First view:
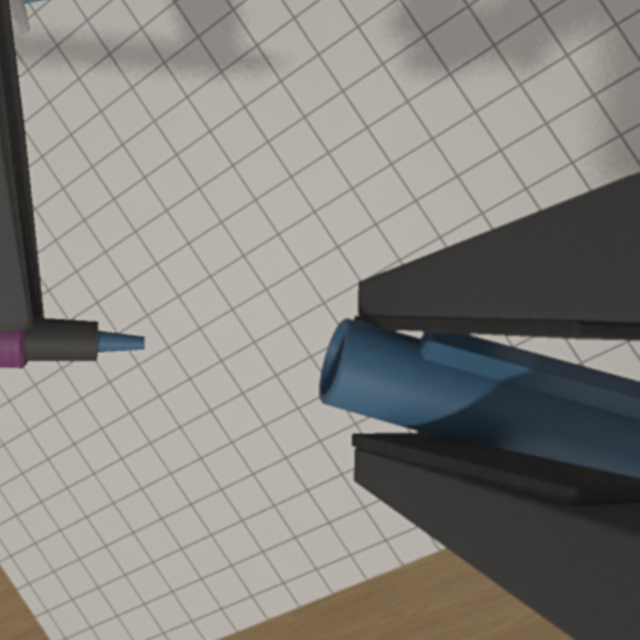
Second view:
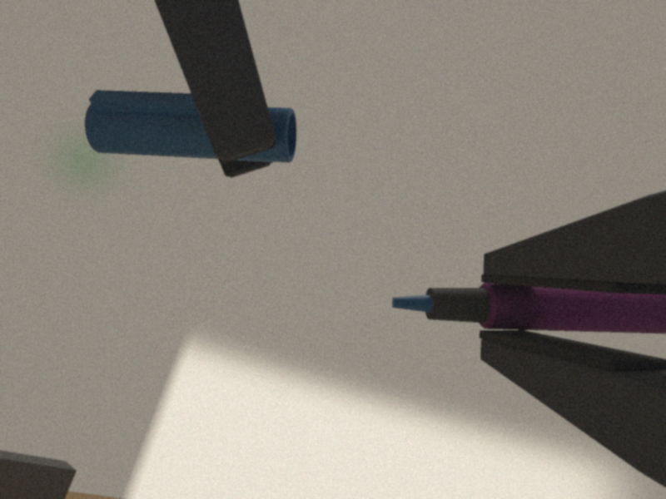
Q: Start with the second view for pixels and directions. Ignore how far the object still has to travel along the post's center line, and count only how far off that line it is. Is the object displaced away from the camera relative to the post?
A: Yes
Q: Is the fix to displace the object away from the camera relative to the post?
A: No
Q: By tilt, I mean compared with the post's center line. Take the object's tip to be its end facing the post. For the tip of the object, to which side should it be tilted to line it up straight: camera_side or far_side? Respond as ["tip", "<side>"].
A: ["tip", "far_side"]
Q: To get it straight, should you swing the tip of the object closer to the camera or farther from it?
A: farther
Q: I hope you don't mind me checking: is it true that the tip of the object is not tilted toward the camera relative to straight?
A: No
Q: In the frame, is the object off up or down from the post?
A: up
